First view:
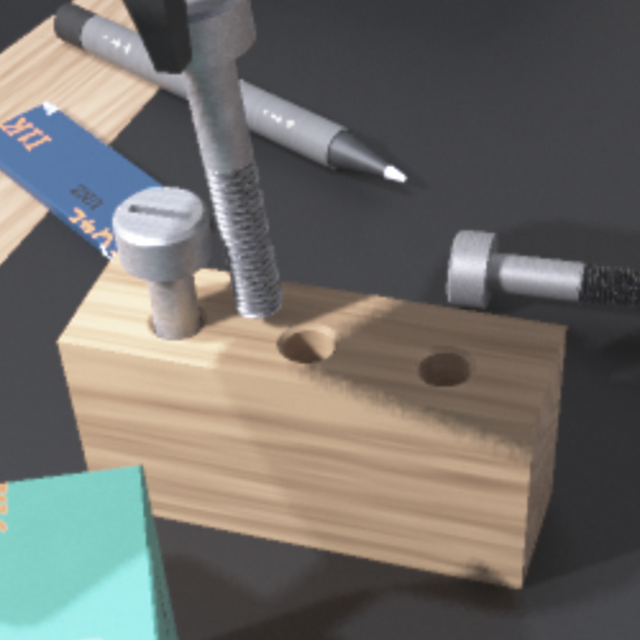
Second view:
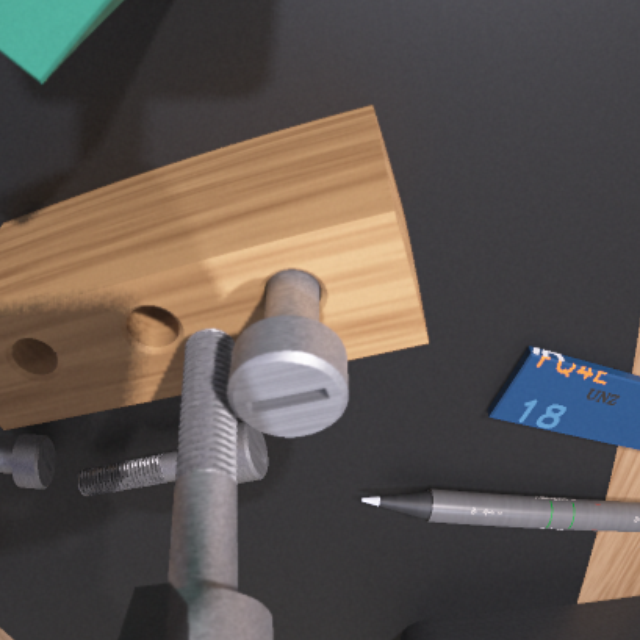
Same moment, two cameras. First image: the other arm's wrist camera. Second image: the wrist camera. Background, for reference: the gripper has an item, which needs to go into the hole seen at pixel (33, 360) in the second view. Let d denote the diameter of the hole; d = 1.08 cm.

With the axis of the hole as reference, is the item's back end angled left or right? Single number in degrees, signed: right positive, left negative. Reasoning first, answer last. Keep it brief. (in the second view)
Leading end at (210, 347)
50 mm back along its center line: (202, 577)
If it were straight, that would be at (170, 581)
The difference has a component of 27.1 px right
At about 6.96 px/mm, that's 27.1 / 6.96 = 3.9 mm
Its back end leans asin(3.9 / 50) = 4° that way, so its leading end points left
Answer: 4

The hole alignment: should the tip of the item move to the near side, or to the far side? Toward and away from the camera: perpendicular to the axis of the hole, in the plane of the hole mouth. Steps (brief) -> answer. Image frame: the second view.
The second view: leading end at (210, 347), hole at (33, 360)
The first view: leading end at (260, 305), hole at (444, 365)
Let g be the gap along the axis, d the offset away from the second view's camera, and s the offset to the right in the second view
s ≈ 33.4 mm
In the second view it looks -15.7 mm out along the axis: 0.74 g + 0.66 d - 0.1 s = -15.7
In the first view it looks -38.1 mm across the axis (right is positive): 0.82 d - 0.57 s = -38.1
Solving: g = 4.0 mm, d = -23.2 mm
Answer: Far side

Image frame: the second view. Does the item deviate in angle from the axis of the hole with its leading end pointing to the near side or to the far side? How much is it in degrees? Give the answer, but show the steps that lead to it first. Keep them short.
If it were straight, the item would be seen about 43° from end-on
It's seen about 40° from end-on
Its back end leans 43 - 40 = 3° to the near side, so its leading end points to the far side
Answer: 3 degrees to the far side

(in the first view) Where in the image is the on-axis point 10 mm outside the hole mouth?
(444, 326)

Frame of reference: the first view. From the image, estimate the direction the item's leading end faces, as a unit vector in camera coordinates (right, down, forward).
[0.14, 0.65, 0.74]

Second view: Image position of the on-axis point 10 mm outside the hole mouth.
(18, 393)

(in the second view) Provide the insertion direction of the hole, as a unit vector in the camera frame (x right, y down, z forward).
[0.10, -0.67, 0.73]

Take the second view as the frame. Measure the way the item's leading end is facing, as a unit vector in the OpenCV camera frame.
[0.00, -0.65, 0.76]

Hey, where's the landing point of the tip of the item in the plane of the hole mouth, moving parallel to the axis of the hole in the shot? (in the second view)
(213, 333)

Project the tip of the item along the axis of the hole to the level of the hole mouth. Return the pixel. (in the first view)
(262, 321)

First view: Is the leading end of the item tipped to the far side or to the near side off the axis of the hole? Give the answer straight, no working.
Near side

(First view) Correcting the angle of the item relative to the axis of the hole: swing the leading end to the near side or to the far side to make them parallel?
Far side
